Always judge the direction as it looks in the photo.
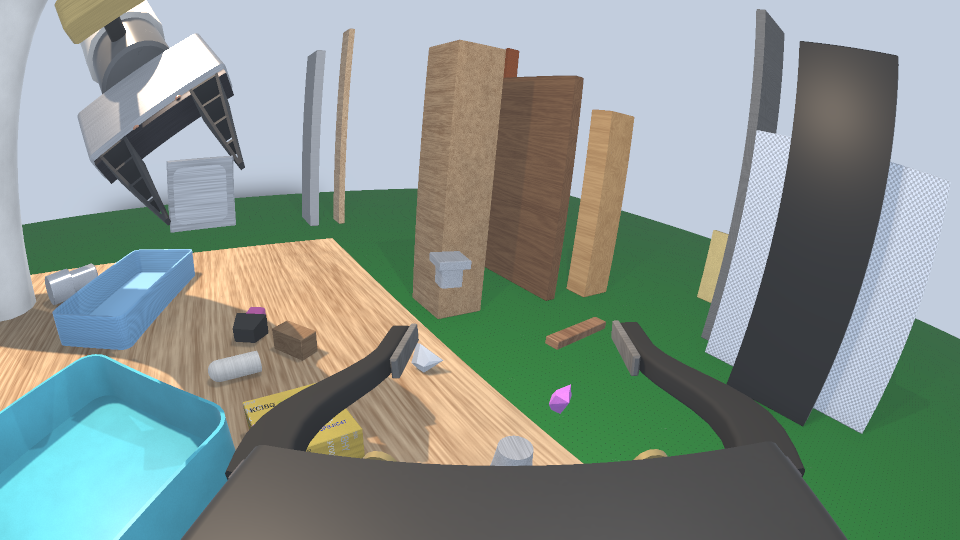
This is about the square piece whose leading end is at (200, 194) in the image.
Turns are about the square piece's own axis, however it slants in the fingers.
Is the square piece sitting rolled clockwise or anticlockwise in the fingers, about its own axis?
clockwise
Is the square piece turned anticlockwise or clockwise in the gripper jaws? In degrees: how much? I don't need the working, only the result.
clockwise, 30.9°
